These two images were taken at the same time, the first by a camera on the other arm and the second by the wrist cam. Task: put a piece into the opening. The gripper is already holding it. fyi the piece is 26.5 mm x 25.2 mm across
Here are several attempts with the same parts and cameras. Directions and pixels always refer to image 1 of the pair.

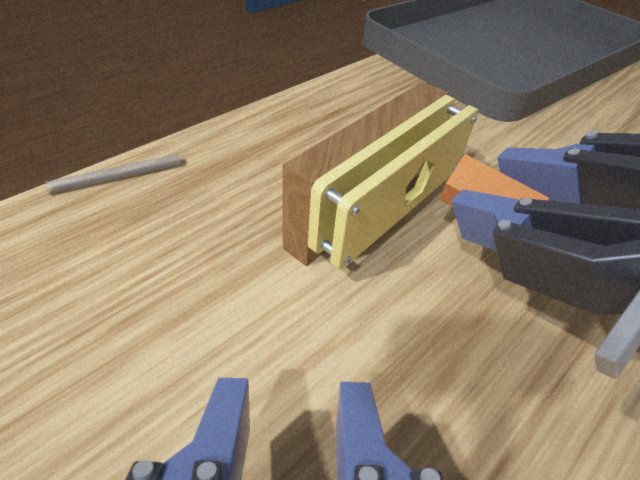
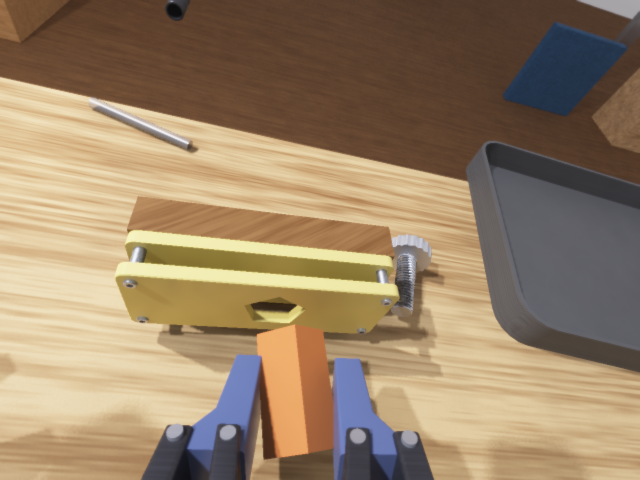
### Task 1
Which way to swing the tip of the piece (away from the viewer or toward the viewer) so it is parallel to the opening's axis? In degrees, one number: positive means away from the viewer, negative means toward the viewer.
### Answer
9
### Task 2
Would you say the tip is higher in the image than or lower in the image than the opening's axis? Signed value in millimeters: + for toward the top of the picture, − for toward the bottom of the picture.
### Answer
11.4
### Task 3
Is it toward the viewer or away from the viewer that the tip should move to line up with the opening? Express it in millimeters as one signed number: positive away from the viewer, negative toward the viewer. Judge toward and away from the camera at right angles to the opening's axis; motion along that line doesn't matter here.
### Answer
3.1
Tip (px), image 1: (454, 175)
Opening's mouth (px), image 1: (418, 182)
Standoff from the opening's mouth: 14.9 mm

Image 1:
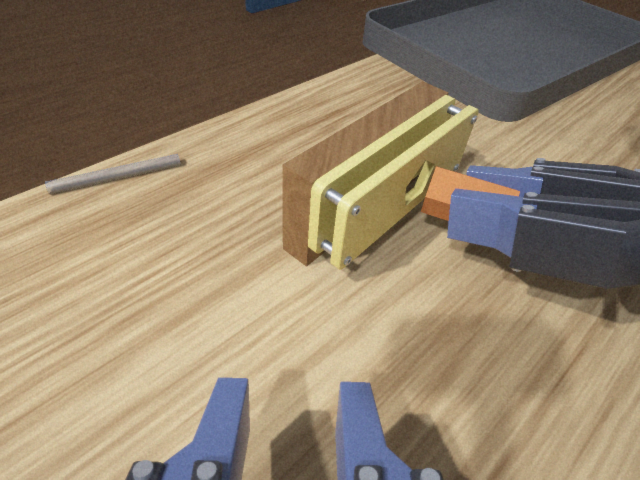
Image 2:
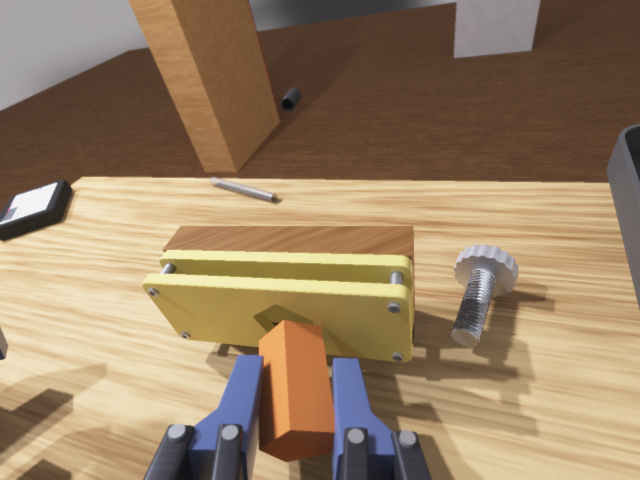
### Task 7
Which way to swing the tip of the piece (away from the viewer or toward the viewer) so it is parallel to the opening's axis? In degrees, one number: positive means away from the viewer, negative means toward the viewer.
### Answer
16
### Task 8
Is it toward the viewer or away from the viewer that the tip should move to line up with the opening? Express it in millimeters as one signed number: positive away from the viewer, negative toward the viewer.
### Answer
-5.2
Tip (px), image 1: (429, 187)
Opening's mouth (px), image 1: (418, 182)
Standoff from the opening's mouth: 4.6 mm

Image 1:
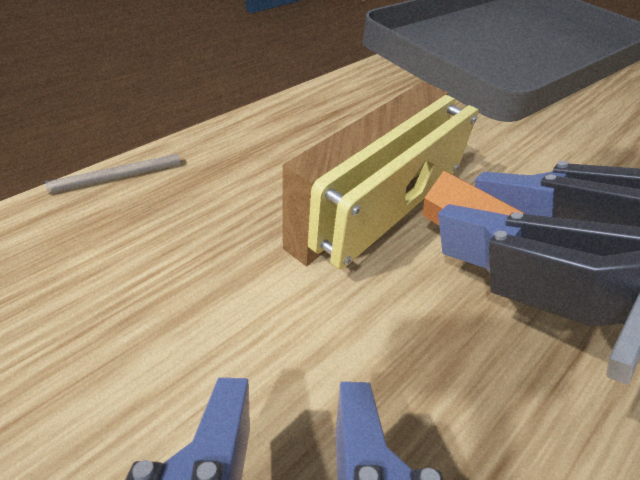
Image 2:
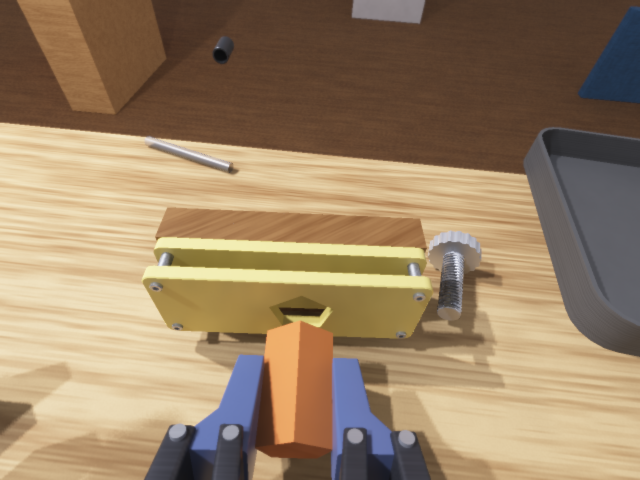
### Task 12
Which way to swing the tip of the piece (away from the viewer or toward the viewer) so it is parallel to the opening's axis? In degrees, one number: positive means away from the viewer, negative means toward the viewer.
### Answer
0
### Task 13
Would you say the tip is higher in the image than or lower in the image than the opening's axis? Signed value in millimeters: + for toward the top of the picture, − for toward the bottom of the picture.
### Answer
0.0
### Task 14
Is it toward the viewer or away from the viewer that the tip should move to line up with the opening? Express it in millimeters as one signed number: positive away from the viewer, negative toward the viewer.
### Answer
0.0
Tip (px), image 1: (436, 192)
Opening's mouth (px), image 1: (418, 182)
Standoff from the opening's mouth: 10.8 mm

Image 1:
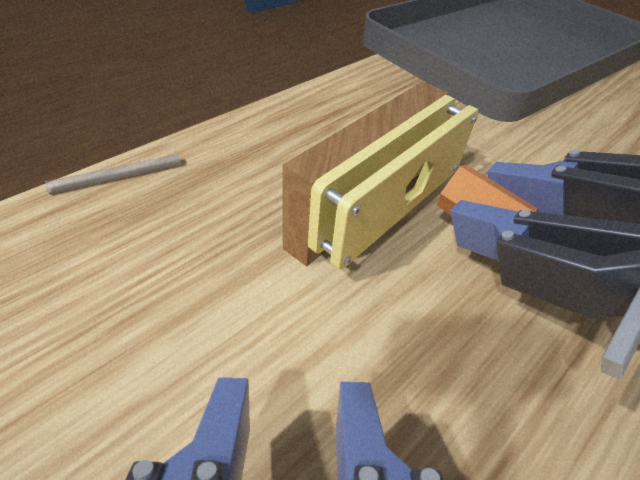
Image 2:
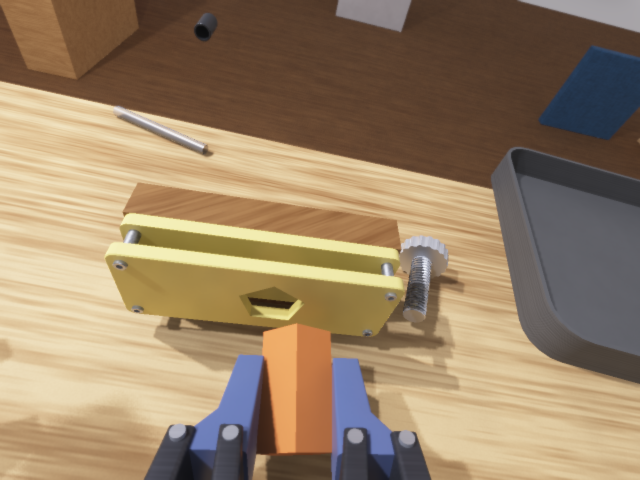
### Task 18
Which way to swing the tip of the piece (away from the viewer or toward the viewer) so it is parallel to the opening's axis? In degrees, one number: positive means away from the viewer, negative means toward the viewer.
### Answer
8
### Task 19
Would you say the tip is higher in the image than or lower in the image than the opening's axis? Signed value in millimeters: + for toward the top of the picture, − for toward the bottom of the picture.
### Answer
7.3
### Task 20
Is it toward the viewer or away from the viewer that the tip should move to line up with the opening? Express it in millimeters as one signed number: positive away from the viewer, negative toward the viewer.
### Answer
-9.4
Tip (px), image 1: (450, 183)
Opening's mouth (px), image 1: (418, 182)
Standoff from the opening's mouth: 12.4 mm

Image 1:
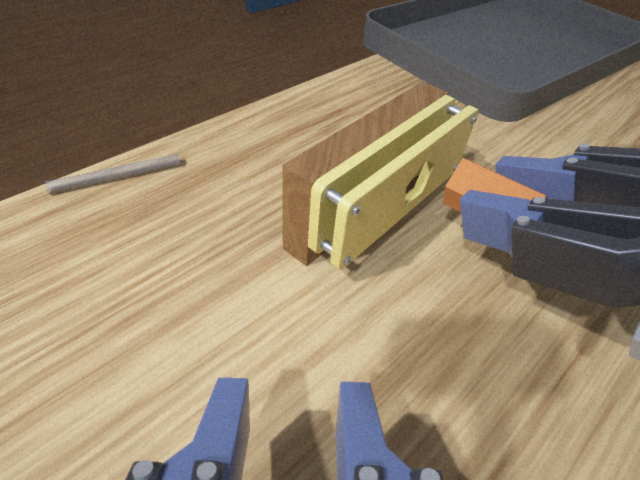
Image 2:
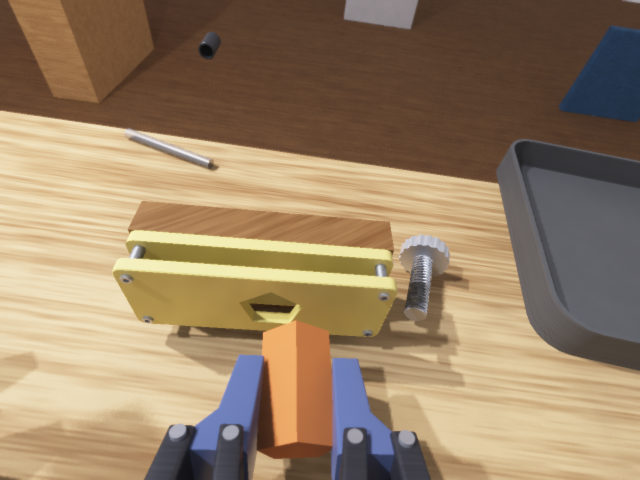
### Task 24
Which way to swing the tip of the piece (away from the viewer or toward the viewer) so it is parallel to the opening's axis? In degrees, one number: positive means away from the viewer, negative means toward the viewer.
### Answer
3
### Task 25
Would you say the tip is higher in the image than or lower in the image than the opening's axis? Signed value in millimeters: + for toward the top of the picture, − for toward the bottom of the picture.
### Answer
10.3
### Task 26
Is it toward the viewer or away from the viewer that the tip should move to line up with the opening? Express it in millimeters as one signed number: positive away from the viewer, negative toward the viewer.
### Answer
-6.9
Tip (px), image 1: (455, 179)
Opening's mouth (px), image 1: (418, 182)
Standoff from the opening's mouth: 13.9 mm

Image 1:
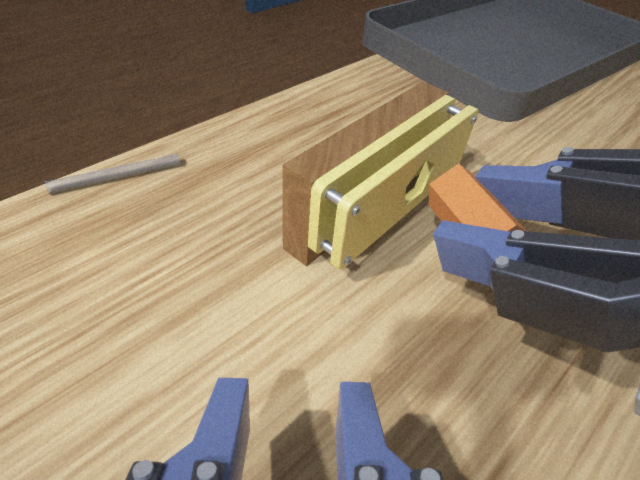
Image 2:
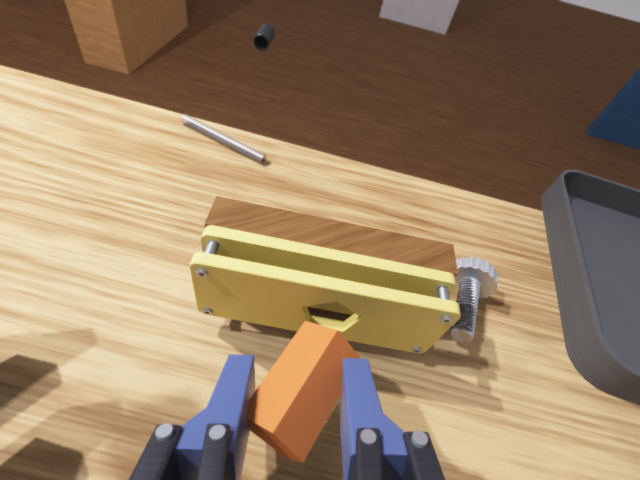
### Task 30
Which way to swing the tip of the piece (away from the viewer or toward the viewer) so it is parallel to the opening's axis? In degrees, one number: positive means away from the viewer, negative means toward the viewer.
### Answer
-18
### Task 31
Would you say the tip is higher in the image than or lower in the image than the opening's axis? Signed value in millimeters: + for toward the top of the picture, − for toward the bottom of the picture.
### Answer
5.9
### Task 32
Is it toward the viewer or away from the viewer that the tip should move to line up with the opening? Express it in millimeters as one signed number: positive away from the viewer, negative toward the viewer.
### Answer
4.9
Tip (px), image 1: (448, 185)
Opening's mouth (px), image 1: (418, 182)
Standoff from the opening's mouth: 15.8 mm
